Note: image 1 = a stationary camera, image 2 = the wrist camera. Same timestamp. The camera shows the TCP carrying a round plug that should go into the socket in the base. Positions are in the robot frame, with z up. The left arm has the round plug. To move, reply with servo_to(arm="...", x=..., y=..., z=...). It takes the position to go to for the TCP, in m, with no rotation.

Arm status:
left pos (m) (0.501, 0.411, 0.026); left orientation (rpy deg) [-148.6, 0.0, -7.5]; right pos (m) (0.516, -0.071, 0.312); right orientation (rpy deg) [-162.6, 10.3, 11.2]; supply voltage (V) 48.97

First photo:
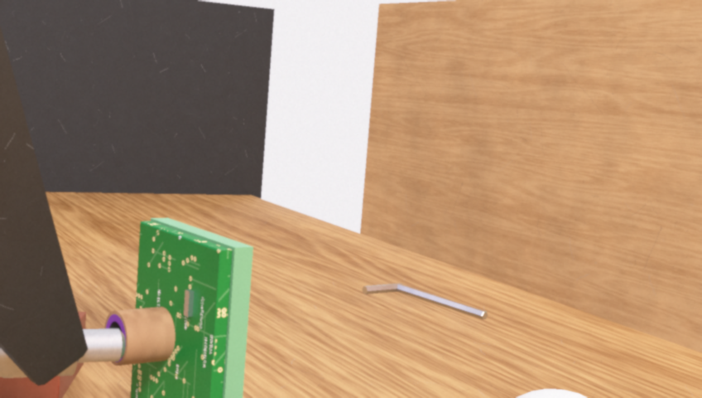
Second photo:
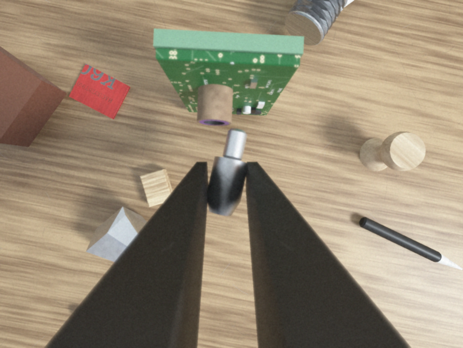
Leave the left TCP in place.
servo_to(arm="left", x=0.501, y=0.411, z=0.026)
